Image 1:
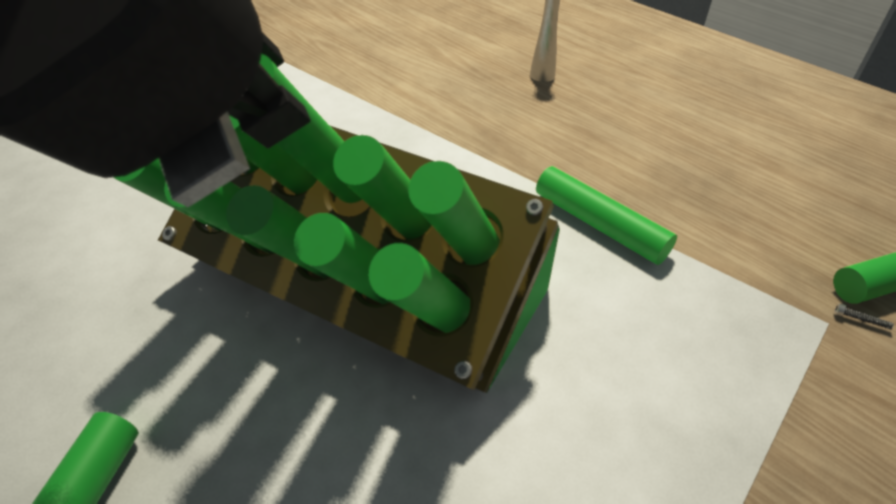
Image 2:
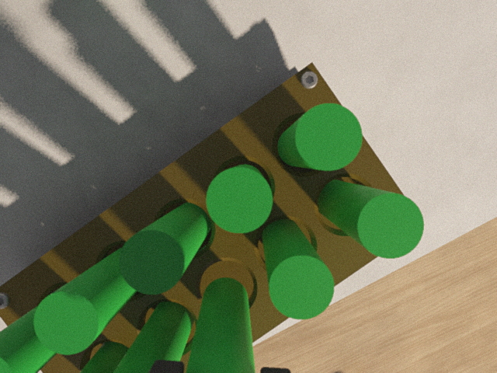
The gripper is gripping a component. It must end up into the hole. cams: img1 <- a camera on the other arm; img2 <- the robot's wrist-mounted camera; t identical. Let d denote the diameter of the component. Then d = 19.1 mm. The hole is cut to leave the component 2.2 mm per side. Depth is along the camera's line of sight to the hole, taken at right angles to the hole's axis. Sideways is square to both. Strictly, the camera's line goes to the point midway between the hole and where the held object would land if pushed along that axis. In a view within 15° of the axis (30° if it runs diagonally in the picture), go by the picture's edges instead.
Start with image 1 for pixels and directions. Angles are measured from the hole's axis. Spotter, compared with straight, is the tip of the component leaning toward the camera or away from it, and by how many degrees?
Toward the camera, 2°
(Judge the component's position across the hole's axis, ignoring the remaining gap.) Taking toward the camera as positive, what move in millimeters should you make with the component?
-1.2 mm
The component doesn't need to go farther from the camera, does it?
Yes, it does.
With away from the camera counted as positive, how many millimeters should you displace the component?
1.2 mm
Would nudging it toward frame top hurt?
Yes
